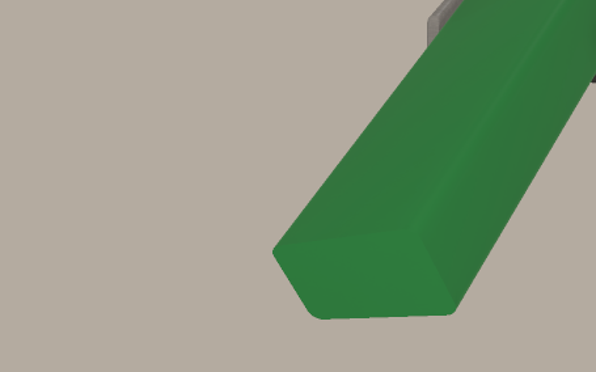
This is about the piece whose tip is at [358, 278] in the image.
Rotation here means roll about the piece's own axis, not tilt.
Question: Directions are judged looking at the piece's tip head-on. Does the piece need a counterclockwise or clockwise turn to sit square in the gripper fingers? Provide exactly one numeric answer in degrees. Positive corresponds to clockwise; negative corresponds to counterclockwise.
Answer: 24
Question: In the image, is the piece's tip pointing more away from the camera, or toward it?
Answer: Toward
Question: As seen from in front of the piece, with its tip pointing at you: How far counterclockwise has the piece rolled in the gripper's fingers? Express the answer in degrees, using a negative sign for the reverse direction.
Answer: 24
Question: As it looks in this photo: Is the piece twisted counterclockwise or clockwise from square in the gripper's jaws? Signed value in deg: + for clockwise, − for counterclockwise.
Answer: -24
